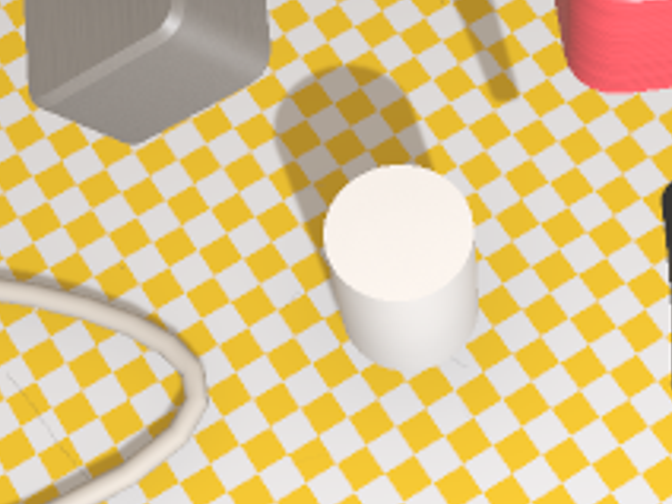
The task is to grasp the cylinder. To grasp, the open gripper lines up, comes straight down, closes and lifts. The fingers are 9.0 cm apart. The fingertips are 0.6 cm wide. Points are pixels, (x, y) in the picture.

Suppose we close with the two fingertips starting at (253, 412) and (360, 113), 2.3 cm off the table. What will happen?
The fingers miss it, and close on air.
